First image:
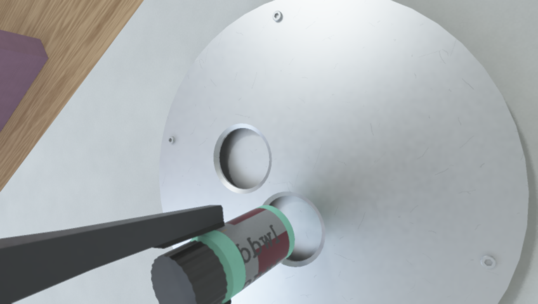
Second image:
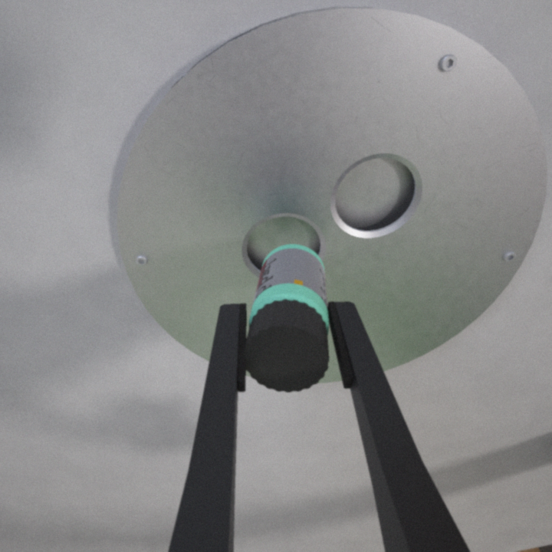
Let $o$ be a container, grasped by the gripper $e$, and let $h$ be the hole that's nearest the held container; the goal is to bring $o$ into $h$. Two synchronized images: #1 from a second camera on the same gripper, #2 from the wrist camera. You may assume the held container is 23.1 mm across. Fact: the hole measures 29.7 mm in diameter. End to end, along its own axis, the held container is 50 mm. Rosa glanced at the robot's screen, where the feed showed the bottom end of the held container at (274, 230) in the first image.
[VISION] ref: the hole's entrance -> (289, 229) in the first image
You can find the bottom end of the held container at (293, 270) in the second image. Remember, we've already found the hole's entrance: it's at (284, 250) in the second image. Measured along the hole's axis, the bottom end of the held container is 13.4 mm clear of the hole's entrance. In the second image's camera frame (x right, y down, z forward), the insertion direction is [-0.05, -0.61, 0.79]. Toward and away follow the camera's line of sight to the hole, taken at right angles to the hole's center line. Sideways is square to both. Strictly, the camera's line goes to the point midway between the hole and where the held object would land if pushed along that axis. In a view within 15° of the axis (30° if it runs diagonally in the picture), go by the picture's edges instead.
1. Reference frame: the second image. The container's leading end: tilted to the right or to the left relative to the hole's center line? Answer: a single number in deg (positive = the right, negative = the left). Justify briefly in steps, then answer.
Leading end at (293, 270)
50 mm back along its center line: (285, 360)
If it were straight, that would be at (309, 383)
The difference has a component of 20.2 px to the left
At about 3.85 px/mm, that's 20.2 / 3.85 = 5.2 mm
Its back end leans asin(5.2 / 50) = 6° that way, so its leading end points to the right
So: 6
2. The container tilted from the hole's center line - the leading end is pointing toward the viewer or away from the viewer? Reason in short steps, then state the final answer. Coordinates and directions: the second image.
If it were straight, the container would be seen about 37° from end-on
It's seen about 27° from end-on
Its back end leans 37 - 27 = 10° toward the viewer, so its leading end points away from the viewer
So: away
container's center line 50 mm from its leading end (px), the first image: (172, 291)
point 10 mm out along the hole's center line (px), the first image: (278, 234)
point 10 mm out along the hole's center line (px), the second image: (285, 265)
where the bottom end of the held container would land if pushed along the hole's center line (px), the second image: (290, 250)
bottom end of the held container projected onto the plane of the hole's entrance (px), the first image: (288, 223)
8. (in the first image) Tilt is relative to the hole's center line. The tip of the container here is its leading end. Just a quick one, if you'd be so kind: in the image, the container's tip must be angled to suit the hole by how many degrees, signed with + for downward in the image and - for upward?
+3°
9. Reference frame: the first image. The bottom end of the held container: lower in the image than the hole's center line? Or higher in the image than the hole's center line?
higher
